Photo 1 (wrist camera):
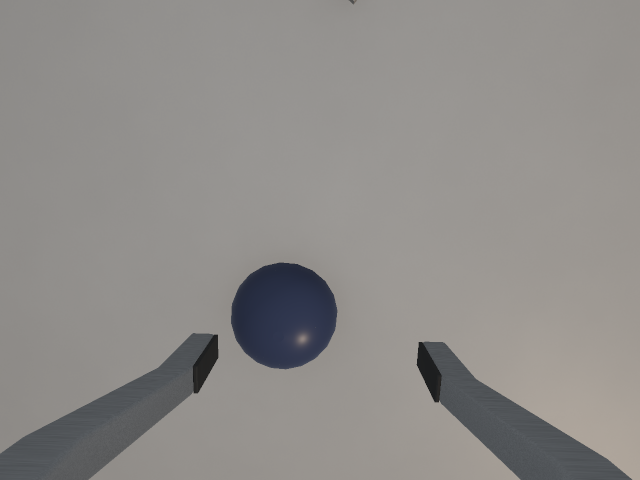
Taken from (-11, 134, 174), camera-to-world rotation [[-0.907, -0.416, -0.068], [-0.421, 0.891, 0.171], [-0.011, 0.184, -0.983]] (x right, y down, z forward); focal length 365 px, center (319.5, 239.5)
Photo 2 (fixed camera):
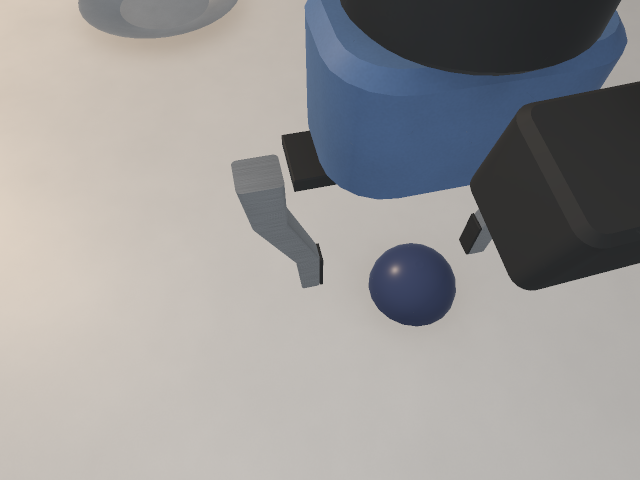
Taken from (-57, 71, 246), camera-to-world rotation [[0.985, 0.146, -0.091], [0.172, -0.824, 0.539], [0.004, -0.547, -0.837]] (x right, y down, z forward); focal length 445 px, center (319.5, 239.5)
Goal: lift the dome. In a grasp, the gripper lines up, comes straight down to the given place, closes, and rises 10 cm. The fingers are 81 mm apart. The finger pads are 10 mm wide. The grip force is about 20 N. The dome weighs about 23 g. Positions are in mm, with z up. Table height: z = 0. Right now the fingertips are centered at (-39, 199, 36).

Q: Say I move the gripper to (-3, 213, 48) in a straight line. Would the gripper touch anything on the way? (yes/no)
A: no
